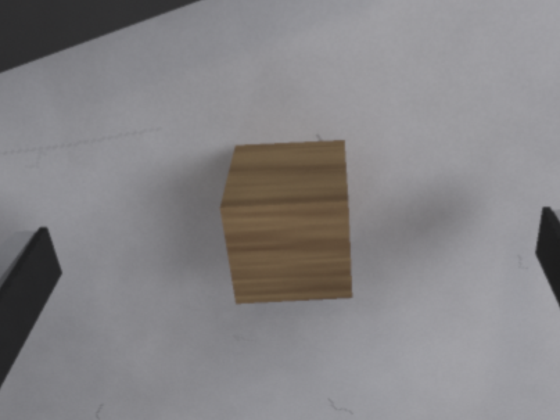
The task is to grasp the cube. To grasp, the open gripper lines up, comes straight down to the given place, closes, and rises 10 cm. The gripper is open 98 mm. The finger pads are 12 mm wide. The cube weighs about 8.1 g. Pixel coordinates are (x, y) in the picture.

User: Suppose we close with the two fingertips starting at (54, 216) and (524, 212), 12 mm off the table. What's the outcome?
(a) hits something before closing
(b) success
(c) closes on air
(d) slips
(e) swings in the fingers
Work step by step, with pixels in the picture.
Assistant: Way in: clear.
The fingers overlap it by 12 mm from their tips.
Width at the pads: 23 mm
Once gripped, the pads press on it head-on.
Weight: about 8.1 g
Center of mass: (292, 219), 2 mm horizontally from the middle of where it's gripped
The pads can hold that.
Answer: b
